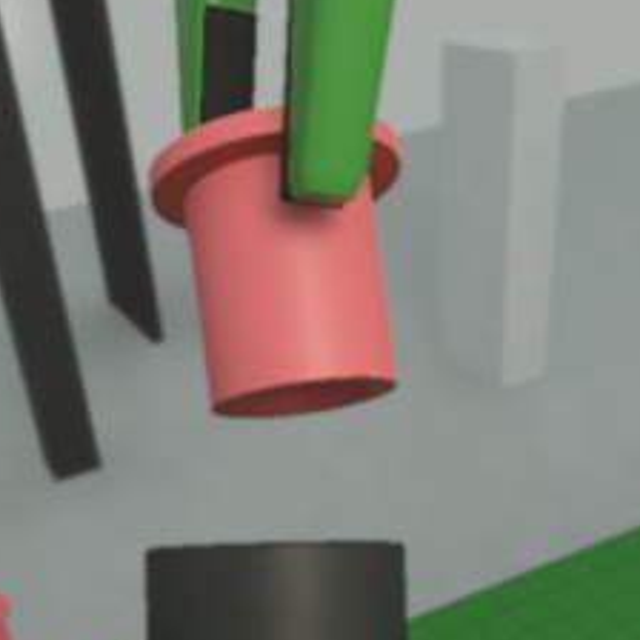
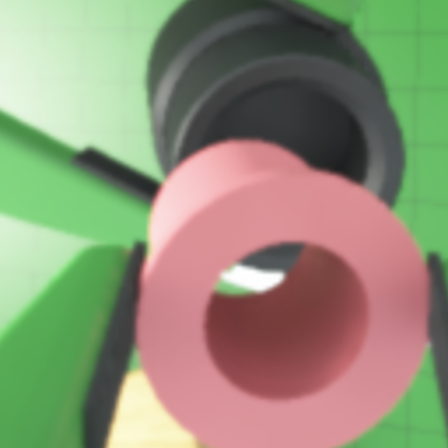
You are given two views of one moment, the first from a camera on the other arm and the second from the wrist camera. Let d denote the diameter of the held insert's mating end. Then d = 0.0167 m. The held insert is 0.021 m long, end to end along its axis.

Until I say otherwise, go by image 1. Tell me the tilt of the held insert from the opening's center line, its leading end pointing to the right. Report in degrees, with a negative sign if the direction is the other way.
+6.2
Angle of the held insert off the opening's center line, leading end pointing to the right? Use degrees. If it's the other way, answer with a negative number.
+6.2
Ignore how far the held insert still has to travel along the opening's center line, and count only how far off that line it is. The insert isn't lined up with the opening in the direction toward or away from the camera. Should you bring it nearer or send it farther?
Farther
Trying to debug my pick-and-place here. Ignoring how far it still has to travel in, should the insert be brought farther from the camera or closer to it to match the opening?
Farther
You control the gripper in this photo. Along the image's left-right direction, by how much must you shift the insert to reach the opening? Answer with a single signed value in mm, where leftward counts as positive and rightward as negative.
+3.0 mm
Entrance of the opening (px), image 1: [274, 545]
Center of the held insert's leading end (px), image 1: [304, 399]
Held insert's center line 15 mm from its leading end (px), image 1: [281, 234]
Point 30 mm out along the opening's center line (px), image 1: [267, 232]
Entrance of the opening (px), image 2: [290, 169]
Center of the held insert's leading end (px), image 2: [241, 228]
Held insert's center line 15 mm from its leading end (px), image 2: [272, 290]
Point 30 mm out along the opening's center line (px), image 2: [350, 311]
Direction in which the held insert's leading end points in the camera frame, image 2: [-0.18, -0.19, 0.97]
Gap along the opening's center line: 12.8 mm
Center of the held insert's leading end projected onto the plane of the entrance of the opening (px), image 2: [226, 176]
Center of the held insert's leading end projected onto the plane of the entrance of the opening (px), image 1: [307, 542]
